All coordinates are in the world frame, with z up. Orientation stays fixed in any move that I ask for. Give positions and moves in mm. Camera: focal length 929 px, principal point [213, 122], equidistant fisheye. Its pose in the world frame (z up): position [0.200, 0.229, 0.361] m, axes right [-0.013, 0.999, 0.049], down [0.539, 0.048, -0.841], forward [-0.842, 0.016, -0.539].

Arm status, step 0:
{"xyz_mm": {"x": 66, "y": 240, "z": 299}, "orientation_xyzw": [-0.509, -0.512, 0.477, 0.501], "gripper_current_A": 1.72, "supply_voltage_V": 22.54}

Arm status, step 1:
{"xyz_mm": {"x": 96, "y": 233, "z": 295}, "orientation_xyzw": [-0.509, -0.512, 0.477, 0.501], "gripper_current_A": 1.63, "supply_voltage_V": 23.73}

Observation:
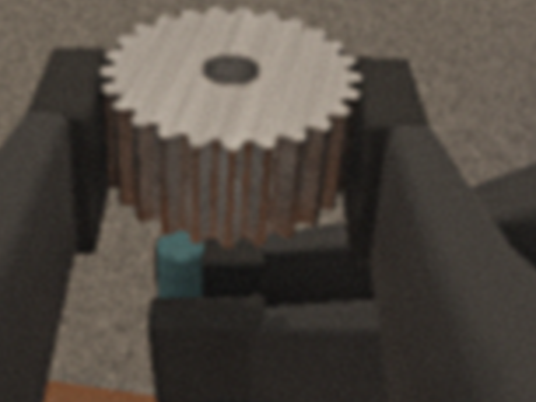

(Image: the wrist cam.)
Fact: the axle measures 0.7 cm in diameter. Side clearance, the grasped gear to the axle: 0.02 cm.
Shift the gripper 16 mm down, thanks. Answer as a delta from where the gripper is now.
{"x": 0, "y": 0, "z": -16}
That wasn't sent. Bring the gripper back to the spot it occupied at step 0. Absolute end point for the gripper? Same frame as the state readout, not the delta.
{"x": 66, "y": 240, "z": 299}
